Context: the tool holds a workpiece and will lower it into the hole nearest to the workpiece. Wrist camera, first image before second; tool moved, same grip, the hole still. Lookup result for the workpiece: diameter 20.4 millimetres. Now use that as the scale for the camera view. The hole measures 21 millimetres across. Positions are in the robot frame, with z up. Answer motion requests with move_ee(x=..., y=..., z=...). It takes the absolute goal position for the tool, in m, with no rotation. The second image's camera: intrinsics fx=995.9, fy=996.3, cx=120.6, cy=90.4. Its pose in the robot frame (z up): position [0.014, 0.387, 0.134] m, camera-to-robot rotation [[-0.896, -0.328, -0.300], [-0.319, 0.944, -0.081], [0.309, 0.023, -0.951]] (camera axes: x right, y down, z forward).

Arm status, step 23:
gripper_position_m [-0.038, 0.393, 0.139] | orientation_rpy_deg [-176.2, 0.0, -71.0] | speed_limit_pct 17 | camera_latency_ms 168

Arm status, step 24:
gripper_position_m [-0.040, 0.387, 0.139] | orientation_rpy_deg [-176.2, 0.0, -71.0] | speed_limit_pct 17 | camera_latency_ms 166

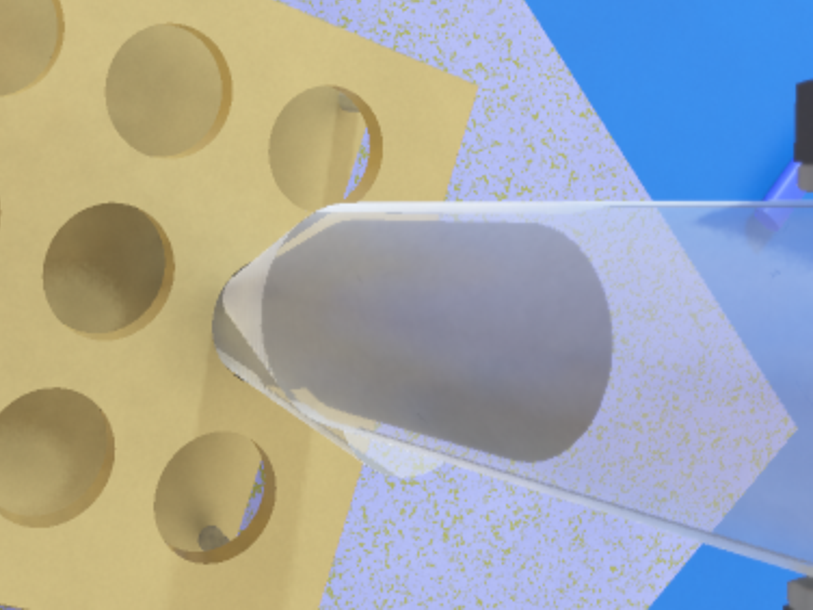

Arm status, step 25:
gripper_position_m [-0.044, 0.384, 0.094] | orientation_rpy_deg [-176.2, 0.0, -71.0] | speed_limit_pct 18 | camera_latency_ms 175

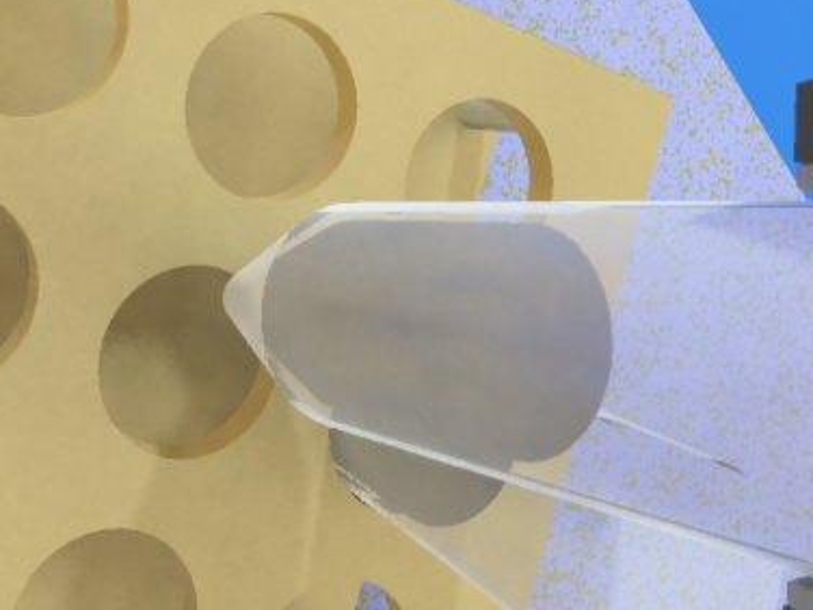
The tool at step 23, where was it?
[-0.038, 0.393, 0.139]
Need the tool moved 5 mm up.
move_ee(x=-0.044, y=0.384, z=0.099)
